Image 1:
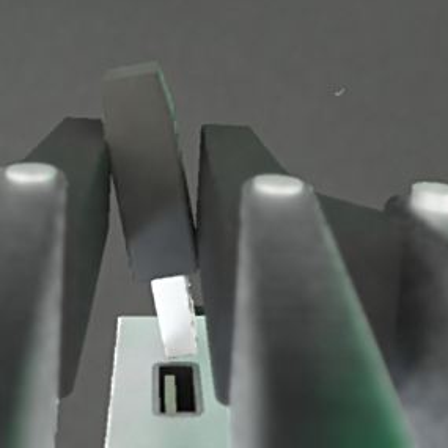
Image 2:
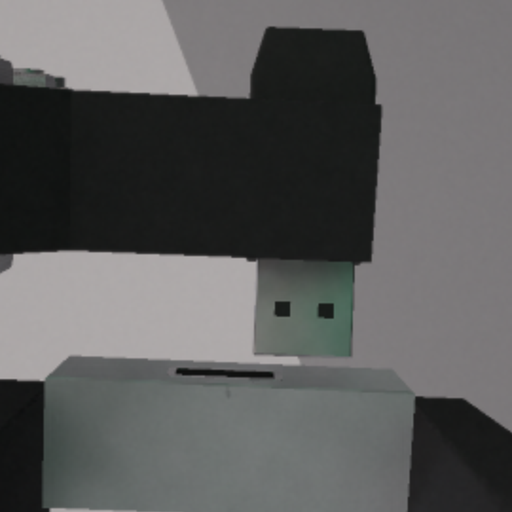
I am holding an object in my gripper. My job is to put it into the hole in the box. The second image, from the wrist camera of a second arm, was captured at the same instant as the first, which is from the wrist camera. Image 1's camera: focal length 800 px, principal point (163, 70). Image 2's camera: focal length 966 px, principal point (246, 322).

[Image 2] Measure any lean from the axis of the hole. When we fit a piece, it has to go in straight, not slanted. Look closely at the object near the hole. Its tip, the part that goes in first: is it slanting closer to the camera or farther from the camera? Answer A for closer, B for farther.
A

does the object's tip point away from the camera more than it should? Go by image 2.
no

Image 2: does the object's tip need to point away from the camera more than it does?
yes

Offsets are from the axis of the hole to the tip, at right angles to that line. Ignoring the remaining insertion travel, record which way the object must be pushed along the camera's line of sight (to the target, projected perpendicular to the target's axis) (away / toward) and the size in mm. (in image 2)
Away, 0.6 mm

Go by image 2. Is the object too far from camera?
No

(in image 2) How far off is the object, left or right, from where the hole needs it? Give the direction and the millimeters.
9.4 mm right
